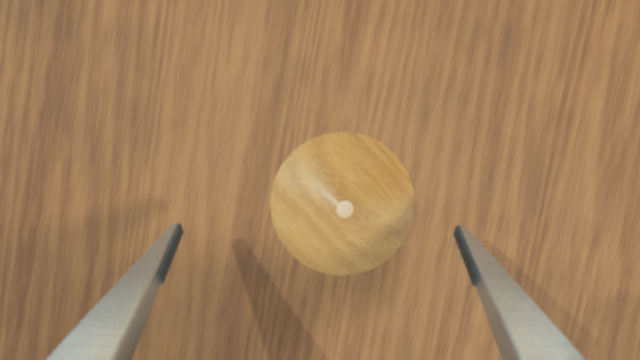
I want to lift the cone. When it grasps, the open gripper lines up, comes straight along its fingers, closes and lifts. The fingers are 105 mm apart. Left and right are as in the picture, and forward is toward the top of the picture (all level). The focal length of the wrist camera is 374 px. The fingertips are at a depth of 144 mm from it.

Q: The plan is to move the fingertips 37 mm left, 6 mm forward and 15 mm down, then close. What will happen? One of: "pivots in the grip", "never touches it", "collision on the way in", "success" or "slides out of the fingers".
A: collision on the way in

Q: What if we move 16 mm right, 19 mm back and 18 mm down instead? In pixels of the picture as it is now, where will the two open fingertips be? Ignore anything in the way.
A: (234, 262) and (474, 263)
